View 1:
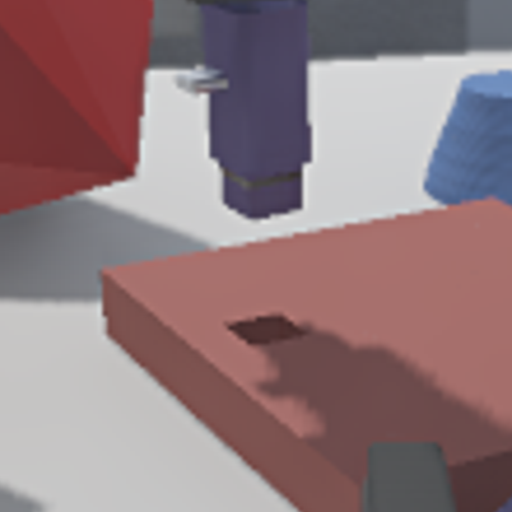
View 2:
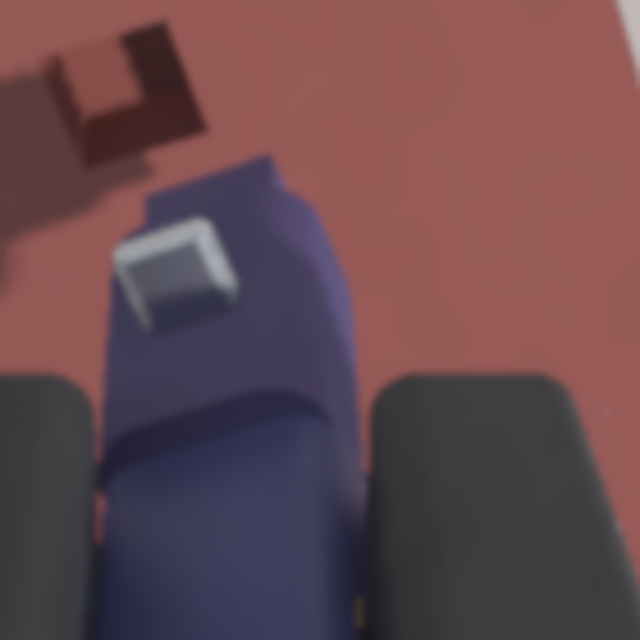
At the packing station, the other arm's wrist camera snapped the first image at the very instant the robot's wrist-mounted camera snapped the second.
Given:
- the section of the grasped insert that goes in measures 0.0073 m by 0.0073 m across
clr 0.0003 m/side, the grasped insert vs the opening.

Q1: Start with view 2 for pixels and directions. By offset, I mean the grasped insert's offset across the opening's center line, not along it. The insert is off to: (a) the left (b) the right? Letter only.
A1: b
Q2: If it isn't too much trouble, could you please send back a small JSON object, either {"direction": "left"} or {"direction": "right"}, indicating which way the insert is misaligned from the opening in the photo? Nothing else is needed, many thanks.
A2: {"direction": "right"}
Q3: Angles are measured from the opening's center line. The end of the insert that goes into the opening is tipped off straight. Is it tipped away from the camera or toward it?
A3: away
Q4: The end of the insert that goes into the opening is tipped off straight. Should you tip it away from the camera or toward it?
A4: toward
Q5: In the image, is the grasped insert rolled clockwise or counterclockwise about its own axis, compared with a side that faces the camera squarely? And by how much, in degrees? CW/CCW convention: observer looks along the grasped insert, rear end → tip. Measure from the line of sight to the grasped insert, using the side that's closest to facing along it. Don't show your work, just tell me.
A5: 21.1 degrees counterclockwise
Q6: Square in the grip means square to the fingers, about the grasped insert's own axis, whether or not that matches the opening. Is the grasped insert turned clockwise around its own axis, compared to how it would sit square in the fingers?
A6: No
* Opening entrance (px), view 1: (266, 329)
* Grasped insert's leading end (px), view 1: (262, 208)
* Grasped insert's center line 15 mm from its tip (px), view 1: (257, 87)
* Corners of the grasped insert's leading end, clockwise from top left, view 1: (222, 205), (273, 194), (303, 210), (250, 222)
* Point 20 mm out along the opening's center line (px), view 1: (263, 172)
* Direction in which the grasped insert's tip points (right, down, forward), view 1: [0.02, 0.86, 0.50]
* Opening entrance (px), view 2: (123, 96)
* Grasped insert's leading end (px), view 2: (232, 225)
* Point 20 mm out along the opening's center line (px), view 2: (116, 280)
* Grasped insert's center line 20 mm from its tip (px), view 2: (231, 432)
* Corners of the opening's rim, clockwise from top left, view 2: (36, 58), (165, 19), (210, 132), (83, 170)
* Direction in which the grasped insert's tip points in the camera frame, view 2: [0.00, -0.50, 0.87]
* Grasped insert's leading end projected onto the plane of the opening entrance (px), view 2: (228, 105)
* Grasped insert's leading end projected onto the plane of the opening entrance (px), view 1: (264, 310)
